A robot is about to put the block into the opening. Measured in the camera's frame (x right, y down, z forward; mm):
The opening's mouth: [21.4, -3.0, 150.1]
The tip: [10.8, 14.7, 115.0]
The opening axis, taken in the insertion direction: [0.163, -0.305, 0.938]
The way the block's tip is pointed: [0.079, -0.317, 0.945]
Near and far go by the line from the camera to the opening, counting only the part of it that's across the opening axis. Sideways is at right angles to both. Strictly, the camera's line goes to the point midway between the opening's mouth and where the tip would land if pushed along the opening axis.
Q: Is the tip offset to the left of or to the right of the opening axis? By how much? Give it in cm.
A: Left, 0.35 cm
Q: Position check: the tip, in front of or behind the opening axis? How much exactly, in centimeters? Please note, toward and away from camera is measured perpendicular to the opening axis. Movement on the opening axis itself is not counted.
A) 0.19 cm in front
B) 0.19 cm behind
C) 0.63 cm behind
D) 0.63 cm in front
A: C
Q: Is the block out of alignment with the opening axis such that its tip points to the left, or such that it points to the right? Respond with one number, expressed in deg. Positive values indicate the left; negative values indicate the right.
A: 5
